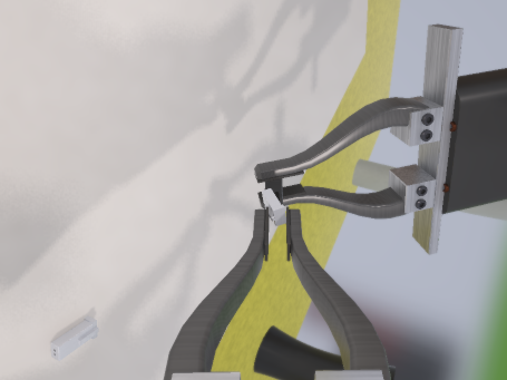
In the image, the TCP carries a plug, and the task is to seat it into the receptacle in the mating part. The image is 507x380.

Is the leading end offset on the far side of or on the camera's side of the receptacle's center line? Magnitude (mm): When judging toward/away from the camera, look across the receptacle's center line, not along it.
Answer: Camera's side, 2.5 mm

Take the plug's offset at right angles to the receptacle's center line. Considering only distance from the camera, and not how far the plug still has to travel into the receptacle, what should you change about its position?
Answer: Move it farther from the camera

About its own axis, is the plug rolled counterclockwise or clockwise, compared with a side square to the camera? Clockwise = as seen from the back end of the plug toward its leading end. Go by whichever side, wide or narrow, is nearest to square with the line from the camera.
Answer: Clockwise

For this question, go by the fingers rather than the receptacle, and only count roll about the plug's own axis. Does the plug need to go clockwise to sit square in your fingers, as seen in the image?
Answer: Yes

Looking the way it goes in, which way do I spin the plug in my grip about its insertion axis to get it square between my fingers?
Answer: Clockwise

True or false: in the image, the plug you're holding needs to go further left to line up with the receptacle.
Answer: False

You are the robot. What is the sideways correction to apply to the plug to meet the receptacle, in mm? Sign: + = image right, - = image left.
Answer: +3.2 mm

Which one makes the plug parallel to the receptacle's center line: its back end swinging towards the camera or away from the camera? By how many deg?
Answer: Towards, 2 degrees

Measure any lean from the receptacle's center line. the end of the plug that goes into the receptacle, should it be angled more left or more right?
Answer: right

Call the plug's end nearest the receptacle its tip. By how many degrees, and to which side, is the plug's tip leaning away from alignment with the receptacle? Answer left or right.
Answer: 20 degrees, left
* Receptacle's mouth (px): (274, 199)
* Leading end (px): (267, 195)
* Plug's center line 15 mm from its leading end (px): (278, 214)
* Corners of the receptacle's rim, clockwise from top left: (267, 192), (278, 191), (280, 205), (269, 206)
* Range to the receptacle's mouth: 17.5 cm
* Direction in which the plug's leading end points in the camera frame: [-0.36, -0.50, 0.79]
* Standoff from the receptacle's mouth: 1.1 mm
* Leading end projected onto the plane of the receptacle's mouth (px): (267, 194)
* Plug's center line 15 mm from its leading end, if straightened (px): (266, 213)
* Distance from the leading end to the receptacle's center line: 4.1 mm
